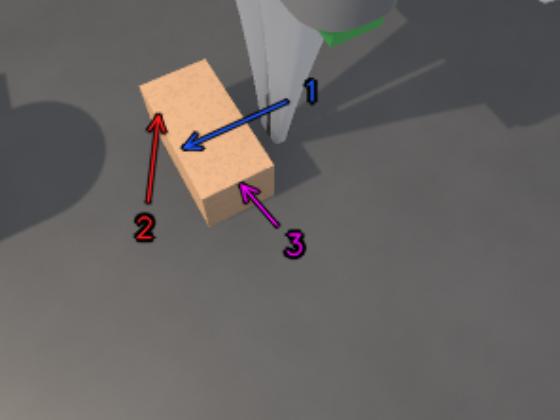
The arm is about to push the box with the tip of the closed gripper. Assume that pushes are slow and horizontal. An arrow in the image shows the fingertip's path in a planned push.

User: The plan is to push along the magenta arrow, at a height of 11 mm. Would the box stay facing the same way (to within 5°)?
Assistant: Yes.
